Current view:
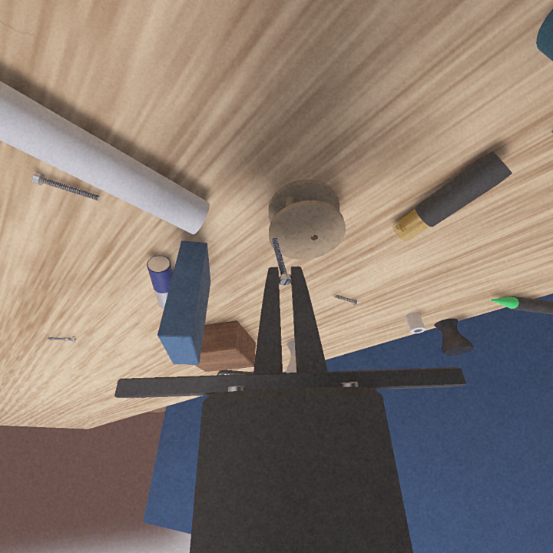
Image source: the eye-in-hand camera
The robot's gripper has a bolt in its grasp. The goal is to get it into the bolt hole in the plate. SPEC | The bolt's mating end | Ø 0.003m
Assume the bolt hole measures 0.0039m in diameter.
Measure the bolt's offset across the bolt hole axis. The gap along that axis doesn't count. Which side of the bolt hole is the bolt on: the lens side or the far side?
the lens side

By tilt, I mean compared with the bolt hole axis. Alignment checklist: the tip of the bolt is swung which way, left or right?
left

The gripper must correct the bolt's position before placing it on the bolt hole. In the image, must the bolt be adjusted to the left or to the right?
To the right

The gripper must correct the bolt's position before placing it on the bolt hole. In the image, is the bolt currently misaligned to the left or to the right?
To the left

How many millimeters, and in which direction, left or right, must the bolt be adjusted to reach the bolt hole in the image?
19.9 mm, right
